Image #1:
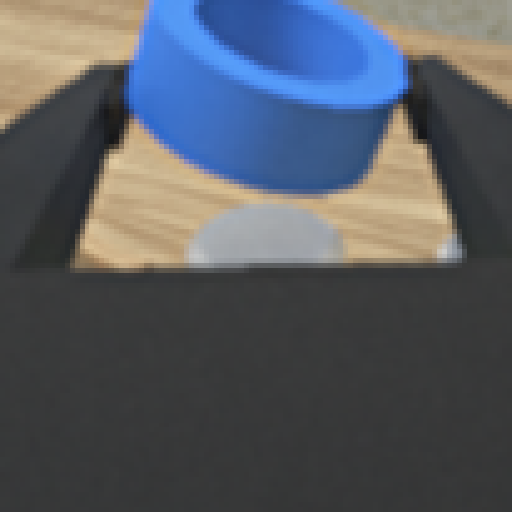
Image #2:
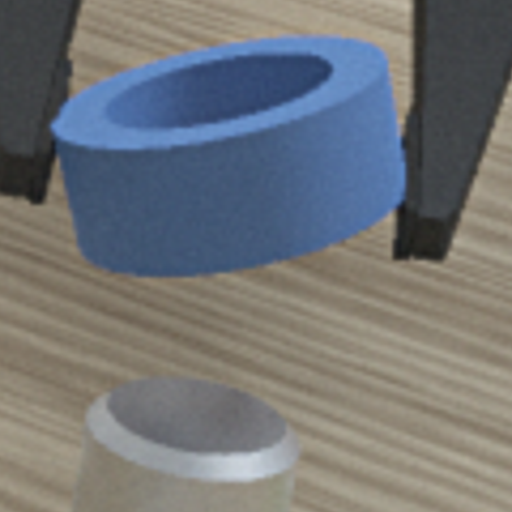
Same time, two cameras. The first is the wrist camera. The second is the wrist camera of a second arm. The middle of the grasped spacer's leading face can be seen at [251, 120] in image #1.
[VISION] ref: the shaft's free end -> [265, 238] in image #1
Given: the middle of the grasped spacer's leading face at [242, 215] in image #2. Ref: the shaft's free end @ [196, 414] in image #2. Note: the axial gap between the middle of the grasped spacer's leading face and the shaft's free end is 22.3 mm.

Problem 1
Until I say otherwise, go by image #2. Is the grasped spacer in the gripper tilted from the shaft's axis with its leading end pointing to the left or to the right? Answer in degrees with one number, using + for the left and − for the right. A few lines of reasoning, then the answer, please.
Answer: Leading end at [242, 215]
10 mm back along its center line: [224, 126]
If it were straight, that would be at [257, 126]
The difference has a component of 32.3 px to the left
At about 9.45 px/mm, that's 32.3 / 9.45 = 3.4 mm
Its tail end leans asin(3.4 / 10) = 20° that way, so its leading end points to the right
Answer: -20

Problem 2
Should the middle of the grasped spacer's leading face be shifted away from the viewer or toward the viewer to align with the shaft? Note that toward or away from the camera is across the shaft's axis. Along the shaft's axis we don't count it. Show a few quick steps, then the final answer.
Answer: Image #2: leading end at [242, 215], shaft at [196, 414]
Image #1: leading end at [251, 120], shaft at [265, 238]
Let g be the gap along the axis, d the offset away from image #2's camera, and s the offset to the right in image #2
s ≈ 1.1 mm
In image #2 it looks 22.0 mm out along the axis: 0.91 g + 0.41 d = 22.0
In image #1 it looks 16.4 mm out along the axis: 0.83 g - 0.56 d + 0.02 s = 16.4
Solving: g = 22.4 mm, d = 3.9 mm
Answer: Toward

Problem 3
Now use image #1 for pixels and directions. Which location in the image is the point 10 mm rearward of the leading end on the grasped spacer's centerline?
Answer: [273, 58]

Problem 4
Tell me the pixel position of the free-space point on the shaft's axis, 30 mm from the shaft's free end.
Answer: [257, 58]

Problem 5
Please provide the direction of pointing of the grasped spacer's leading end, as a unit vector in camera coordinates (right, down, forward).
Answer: [-0.32, 0.83, 0.46]

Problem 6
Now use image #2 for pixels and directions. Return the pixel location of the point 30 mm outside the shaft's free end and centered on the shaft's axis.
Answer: [241, 157]

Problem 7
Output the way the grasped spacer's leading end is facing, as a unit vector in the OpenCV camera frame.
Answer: [0.21, 0.89, 0.40]

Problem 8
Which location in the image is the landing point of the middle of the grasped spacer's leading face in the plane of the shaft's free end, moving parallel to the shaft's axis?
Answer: [208, 402]

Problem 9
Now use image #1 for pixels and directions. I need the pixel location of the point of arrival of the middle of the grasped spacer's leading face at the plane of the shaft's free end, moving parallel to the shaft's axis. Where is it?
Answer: [257, 253]
